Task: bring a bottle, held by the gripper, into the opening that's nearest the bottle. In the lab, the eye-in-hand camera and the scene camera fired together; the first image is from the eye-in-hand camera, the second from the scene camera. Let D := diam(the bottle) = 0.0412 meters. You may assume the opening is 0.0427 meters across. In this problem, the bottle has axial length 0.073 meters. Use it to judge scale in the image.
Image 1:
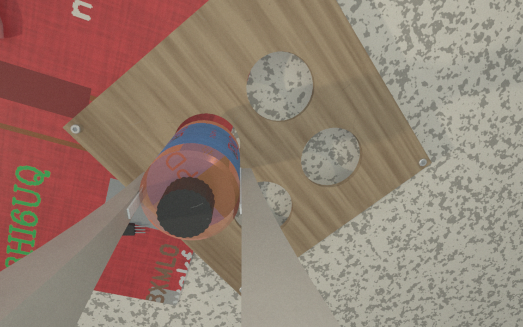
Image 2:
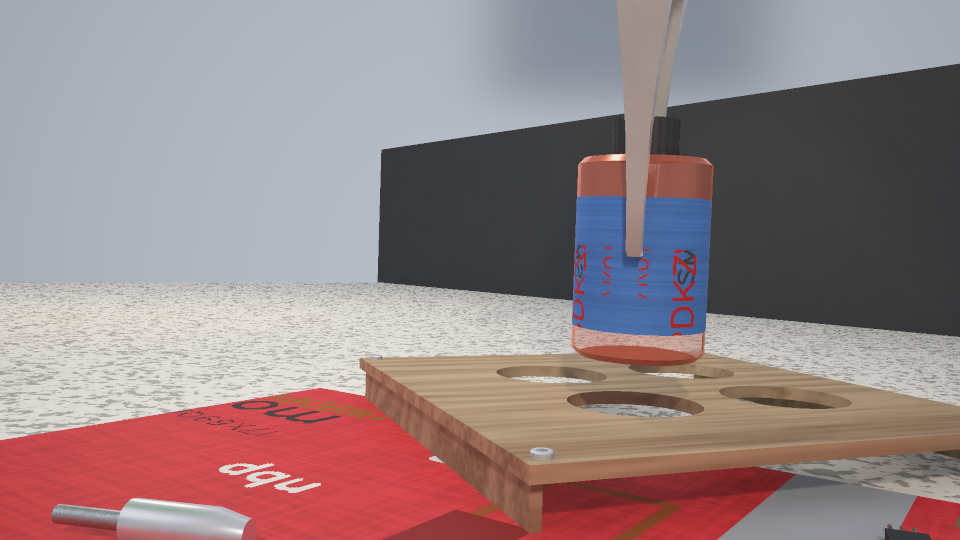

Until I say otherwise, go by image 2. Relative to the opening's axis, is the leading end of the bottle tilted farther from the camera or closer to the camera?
Farther

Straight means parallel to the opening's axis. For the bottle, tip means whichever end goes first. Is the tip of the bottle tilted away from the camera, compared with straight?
Yes
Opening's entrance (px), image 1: [207, 146]
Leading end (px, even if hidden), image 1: [205, 153]
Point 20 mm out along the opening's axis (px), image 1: [204, 155]
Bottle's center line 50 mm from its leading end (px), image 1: [193, 188]
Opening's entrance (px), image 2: [634, 403]
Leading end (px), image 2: [636, 354]
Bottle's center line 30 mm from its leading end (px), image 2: [640, 260]
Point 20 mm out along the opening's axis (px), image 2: [636, 340]
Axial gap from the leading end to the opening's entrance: 0.015 m
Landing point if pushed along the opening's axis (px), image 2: [634, 403]
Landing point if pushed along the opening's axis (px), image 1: [207, 146]

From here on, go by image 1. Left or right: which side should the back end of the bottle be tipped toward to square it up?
Right

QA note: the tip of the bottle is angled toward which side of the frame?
Right
